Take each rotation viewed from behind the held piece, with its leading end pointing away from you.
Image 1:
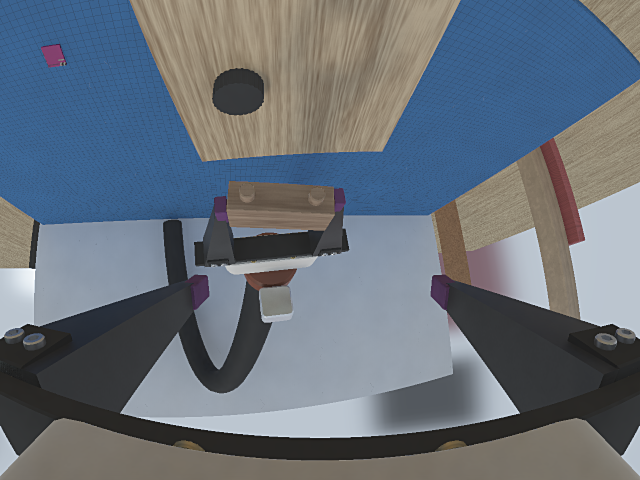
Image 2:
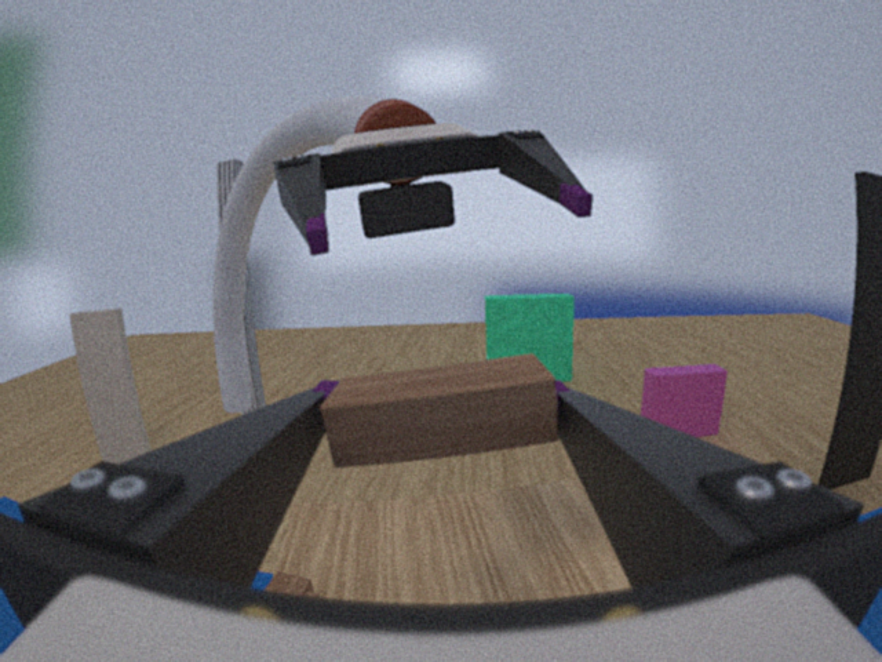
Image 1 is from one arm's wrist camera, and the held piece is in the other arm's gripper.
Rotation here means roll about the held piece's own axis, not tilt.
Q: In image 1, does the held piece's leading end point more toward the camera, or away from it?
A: Toward

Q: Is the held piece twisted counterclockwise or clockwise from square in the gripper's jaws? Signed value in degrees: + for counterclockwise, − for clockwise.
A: 8
